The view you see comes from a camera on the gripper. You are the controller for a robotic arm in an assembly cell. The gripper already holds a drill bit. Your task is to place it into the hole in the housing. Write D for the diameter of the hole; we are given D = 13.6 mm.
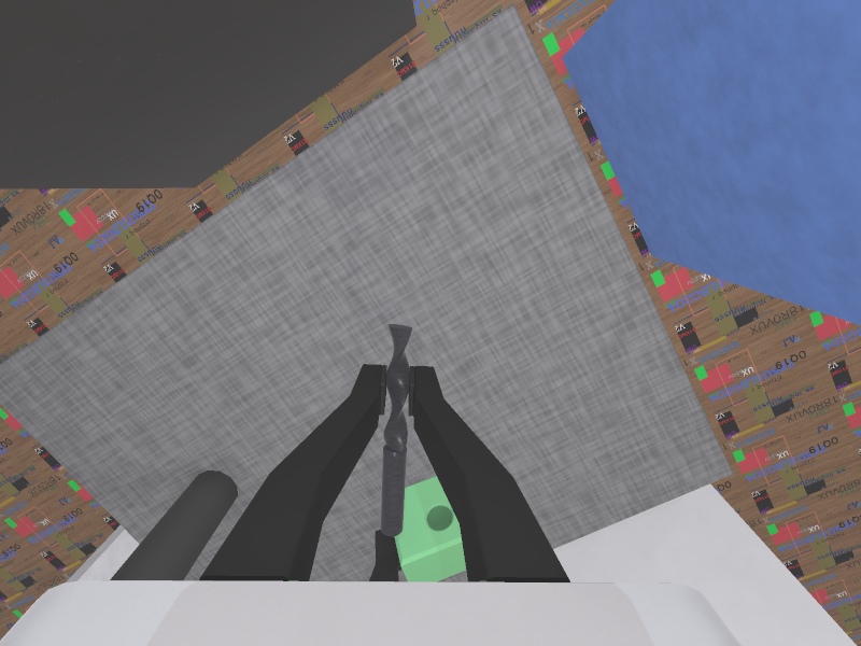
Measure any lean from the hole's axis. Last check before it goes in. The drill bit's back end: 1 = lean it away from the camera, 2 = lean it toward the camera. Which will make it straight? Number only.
2
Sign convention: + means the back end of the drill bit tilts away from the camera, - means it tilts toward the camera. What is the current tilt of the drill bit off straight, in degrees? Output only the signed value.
+11
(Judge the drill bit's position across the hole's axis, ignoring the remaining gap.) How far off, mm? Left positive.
24.5 mm
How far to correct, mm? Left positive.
-24.5 mm
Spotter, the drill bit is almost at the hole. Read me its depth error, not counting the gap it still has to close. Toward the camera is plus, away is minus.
+3.5 mm
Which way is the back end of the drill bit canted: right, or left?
It's canted right.
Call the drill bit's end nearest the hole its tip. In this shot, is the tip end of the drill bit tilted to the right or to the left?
It's tilted to the left.
